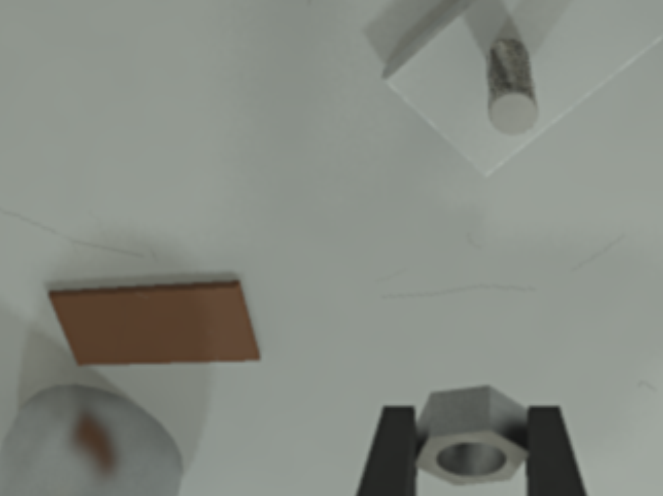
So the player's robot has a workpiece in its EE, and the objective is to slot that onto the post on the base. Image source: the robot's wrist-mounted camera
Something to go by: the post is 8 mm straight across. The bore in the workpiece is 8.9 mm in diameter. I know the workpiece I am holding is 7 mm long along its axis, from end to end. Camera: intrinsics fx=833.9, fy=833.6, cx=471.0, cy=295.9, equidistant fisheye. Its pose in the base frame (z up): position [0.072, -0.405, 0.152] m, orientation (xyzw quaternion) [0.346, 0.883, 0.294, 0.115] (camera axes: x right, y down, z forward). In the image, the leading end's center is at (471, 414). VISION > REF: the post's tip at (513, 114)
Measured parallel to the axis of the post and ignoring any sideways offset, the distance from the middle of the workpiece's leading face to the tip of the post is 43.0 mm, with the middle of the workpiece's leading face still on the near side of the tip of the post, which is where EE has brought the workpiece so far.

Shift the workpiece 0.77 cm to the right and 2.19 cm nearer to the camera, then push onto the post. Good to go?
Not yet. Tilt the workpiece's rear end 12° nearer to the camera, pivoting on its leading end. Then make that move, and guide it straight on.
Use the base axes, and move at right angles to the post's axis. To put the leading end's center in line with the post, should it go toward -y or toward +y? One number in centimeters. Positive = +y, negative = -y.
-1.18
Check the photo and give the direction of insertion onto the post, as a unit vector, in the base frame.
[0.00, 0.00, -1.00]
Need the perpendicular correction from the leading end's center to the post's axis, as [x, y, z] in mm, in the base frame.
[-19.9, -11.8, 0.0]
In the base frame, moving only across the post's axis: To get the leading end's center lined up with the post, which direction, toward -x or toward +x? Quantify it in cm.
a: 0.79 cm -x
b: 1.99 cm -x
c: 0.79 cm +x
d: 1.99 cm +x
b
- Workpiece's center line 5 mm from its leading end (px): (471, 447)
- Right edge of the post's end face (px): (538, 113)
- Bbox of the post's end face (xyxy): [489, 92, 538, 136]
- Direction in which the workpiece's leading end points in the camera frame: [0.00, -0.76, 0.65]
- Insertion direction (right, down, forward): [0.00, -0.60, 0.80]
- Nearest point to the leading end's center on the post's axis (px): (530, 273)
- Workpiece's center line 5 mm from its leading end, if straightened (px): (471, 442)
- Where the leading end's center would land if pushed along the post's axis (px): (471, 233)
